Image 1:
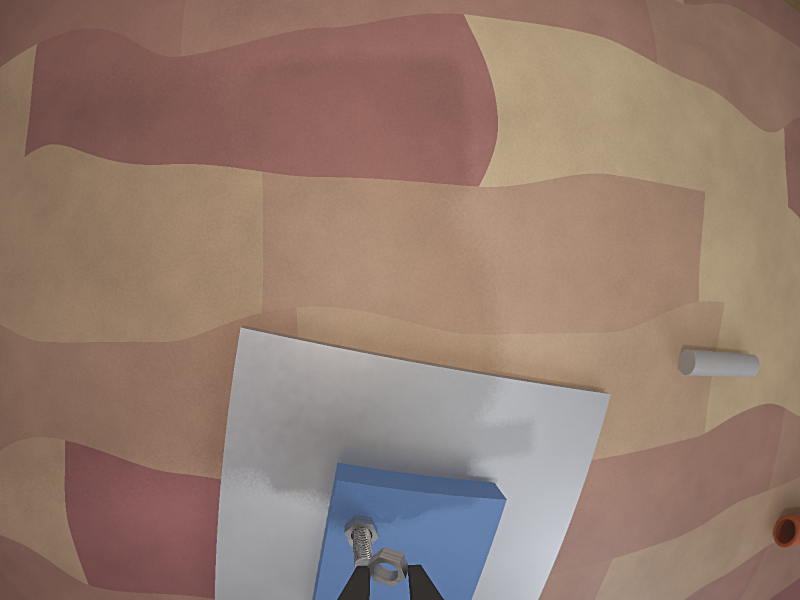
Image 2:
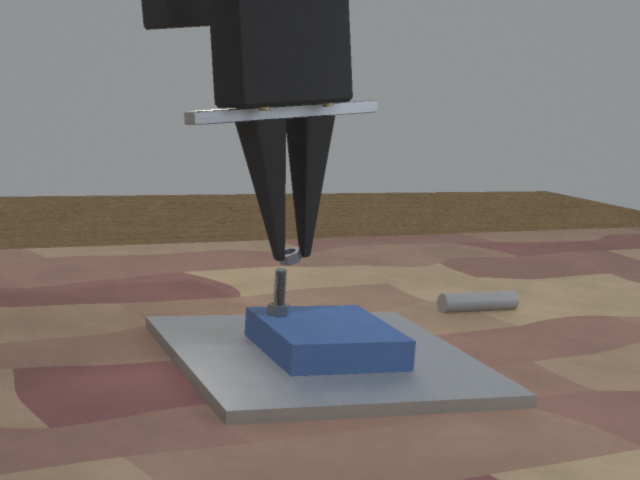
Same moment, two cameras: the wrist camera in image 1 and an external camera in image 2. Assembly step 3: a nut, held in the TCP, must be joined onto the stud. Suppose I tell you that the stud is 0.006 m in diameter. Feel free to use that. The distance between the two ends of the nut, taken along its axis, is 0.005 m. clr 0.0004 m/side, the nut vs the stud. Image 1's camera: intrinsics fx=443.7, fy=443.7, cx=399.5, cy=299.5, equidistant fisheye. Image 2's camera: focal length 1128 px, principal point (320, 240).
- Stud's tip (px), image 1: (364, 566)
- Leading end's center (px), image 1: (390, 561)
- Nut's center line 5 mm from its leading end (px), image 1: (386, 572)
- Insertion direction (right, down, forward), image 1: [-0.12, -0.06, 0.99]
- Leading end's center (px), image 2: (291, 261)
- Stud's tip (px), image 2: (281, 269)
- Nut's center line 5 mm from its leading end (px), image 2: (288, 251)
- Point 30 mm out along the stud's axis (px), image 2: (285, 206)
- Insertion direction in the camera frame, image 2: [-0.07, 0.98, 0.17]
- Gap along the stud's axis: 2.8 mm
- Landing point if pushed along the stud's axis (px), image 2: (290, 267)
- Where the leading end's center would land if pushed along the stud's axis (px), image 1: (389, 555)
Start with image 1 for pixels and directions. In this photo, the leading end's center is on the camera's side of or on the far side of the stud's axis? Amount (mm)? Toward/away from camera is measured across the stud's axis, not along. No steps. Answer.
2.8 mm to the camera's side
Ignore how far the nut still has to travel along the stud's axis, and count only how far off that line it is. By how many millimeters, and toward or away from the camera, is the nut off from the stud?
2.8 mm toward the camera.
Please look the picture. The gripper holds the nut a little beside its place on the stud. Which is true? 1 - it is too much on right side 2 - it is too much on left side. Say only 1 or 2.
1
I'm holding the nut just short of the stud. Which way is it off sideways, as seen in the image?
Right.
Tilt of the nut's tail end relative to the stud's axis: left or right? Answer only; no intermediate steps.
Left
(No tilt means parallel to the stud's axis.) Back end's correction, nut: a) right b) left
a
